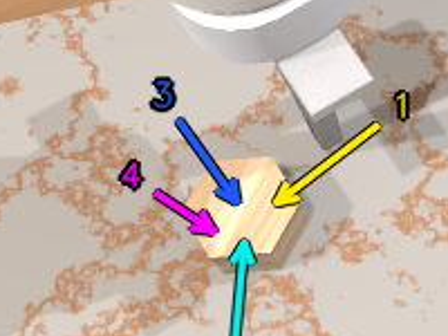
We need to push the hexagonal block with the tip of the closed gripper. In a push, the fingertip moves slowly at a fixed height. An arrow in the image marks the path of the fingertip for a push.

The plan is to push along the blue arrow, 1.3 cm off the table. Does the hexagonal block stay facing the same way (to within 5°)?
Yes.

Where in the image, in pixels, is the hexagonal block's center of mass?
(247, 215)

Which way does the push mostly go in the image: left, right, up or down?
down

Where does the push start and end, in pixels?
From (179, 121) to (236, 201)
